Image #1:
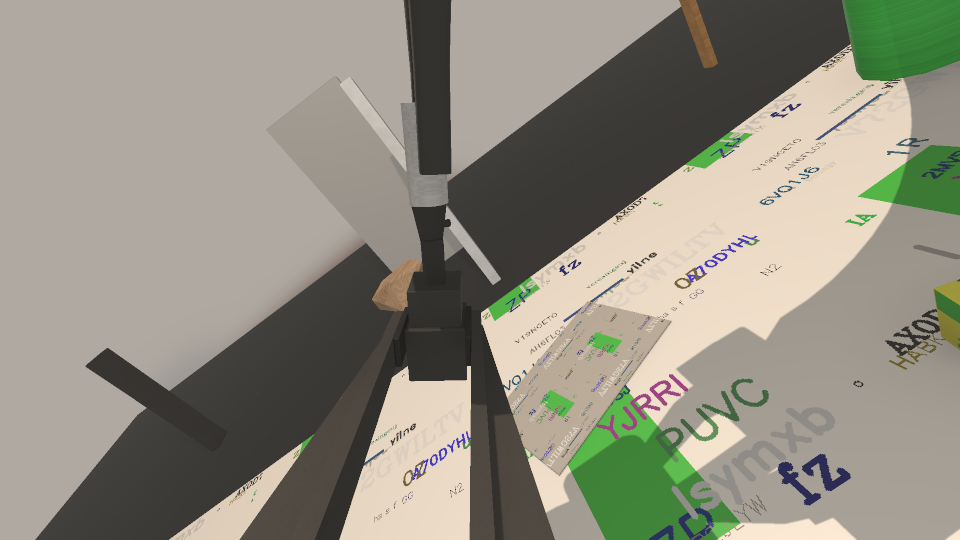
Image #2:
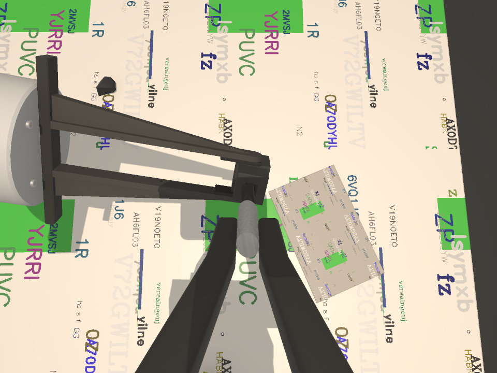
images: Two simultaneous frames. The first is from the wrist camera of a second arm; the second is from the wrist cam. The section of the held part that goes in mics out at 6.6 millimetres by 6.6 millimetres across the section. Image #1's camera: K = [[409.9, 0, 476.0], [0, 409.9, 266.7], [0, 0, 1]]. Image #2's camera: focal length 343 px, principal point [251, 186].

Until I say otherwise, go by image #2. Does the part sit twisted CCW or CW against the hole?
It sits twisted 19° CCW.
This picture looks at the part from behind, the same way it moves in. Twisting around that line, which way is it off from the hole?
Counterclockwise.
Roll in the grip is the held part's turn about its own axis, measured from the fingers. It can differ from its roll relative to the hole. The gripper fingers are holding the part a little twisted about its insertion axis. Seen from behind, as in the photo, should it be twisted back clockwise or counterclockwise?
Clockwise
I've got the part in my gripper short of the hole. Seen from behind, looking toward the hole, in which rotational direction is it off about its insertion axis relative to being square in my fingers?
Counter-clockwise
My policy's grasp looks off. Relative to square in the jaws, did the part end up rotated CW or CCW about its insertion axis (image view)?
CCW
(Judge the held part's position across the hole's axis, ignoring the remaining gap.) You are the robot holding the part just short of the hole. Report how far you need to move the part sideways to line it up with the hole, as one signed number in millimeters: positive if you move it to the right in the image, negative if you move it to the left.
+1.2 mm
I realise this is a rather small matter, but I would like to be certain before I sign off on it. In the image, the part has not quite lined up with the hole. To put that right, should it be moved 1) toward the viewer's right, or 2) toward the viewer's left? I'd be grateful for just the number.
1
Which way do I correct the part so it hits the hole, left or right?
right
